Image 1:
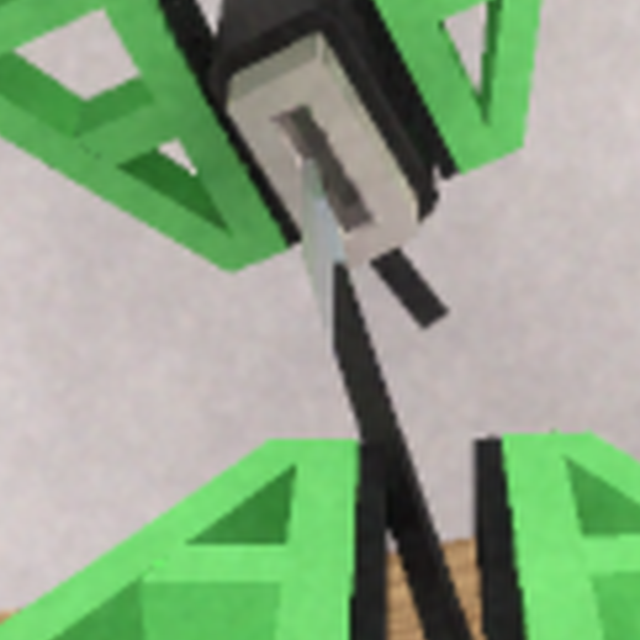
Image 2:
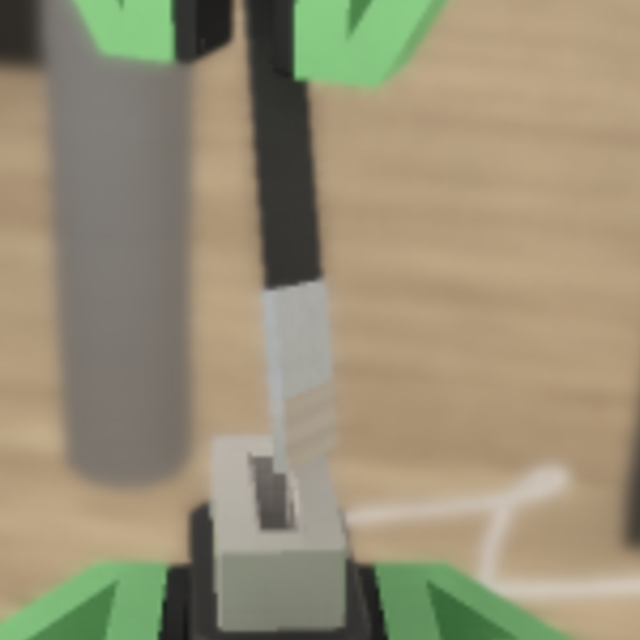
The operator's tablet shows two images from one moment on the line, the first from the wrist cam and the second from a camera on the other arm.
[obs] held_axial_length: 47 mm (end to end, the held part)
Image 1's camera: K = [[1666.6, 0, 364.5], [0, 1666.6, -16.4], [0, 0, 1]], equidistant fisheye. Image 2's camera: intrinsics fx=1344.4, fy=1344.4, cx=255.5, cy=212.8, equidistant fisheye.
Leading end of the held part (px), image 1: (307, 209)
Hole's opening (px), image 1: (325, 171)
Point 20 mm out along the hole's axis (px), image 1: (328, 323)
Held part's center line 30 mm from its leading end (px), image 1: (425, 571)
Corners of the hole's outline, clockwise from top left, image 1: (276, 119), (304, 105), (373, 221), (345, 235)
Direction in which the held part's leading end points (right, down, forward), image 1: [-0.22, -0.50, 0.84]
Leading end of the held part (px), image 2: (307, 458)
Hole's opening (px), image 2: (274, 488)
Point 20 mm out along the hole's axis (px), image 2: (276, 142)
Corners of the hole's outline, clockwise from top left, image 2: (251, 452), (285, 451), (298, 527), (261, 529)
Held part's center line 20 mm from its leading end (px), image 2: (281, 107)
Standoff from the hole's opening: 1.2 mm
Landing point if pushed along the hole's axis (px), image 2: (307, 476)
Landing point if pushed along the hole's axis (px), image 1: (307, 202)
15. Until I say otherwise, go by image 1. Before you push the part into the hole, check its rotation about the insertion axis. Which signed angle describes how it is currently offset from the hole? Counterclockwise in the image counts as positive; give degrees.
-26°
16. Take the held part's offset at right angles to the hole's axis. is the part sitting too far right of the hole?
no
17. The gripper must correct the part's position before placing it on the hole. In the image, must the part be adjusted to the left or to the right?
To the right
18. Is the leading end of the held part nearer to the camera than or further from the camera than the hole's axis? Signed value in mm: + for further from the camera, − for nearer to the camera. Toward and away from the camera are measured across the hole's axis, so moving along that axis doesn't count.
2.1
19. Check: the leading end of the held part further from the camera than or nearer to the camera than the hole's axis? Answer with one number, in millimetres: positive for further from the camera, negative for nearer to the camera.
2.1
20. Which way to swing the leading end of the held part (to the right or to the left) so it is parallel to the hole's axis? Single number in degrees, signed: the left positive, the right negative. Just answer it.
-11
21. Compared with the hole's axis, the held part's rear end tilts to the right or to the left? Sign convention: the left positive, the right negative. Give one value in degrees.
-11
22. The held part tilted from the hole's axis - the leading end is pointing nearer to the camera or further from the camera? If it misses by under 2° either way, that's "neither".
Nearer
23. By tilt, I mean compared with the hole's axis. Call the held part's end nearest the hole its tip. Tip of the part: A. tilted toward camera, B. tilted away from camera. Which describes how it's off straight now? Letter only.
A
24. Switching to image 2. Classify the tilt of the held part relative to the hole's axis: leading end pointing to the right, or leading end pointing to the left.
Right
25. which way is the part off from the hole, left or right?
right
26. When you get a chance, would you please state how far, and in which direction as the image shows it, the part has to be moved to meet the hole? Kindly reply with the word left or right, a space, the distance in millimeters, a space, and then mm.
left 1.9 mm
